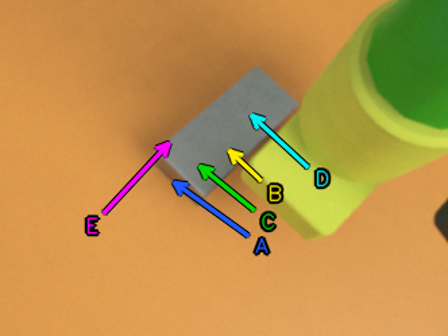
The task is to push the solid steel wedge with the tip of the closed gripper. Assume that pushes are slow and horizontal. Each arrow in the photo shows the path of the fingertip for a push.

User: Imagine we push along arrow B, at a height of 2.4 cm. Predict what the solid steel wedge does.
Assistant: It slides along with almost no turn.
